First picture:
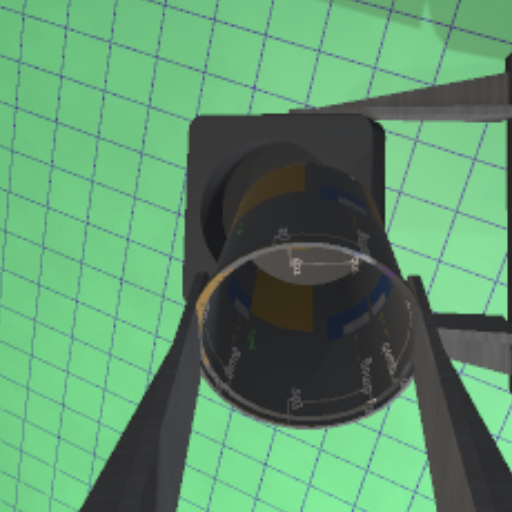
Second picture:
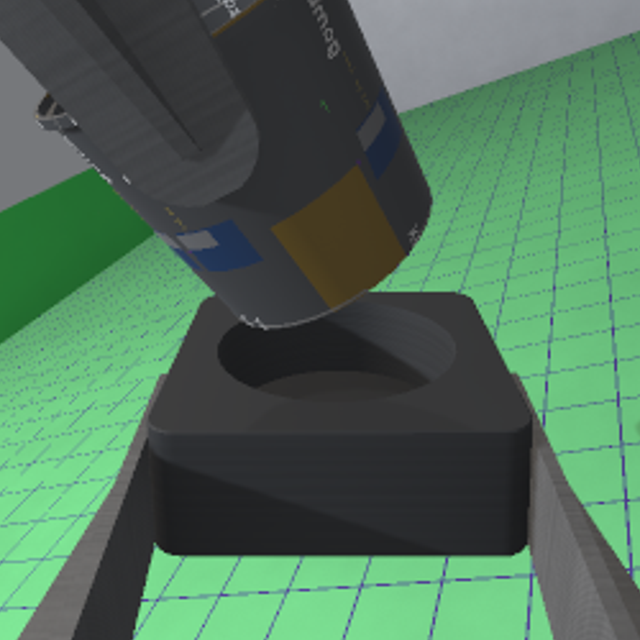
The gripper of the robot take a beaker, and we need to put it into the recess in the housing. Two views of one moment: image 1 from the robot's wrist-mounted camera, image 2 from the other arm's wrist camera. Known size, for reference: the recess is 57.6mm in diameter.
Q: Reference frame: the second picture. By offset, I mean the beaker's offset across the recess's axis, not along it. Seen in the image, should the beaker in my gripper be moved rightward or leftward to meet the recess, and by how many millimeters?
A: Rightward, 1.7 mm
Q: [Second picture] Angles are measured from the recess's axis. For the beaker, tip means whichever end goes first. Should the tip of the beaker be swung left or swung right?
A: It should be swung left.
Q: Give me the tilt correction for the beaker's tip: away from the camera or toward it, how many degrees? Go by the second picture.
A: Toward the camera, 17.2°
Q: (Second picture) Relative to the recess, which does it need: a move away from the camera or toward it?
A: away
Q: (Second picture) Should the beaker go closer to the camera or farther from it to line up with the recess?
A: Farther
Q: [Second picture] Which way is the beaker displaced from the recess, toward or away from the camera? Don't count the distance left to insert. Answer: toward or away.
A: toward
